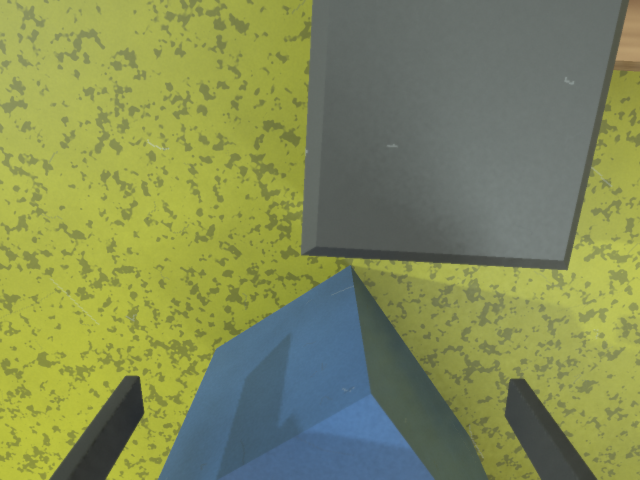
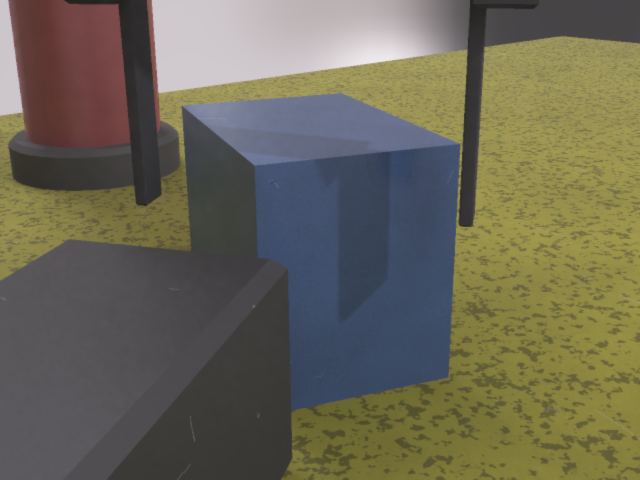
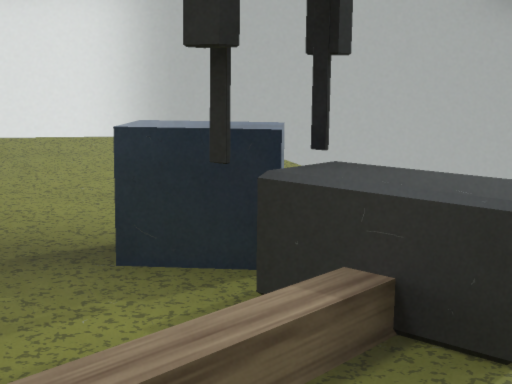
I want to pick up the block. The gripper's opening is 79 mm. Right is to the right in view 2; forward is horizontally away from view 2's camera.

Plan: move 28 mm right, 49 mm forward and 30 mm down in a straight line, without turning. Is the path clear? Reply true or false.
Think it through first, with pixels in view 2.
Path of the gripper's tip: (301, 210) to (394, 250)
Height above the table: 55 mm to 25 mm
After 25 mm, a finger hits the block at (209, 128).
Answer: false
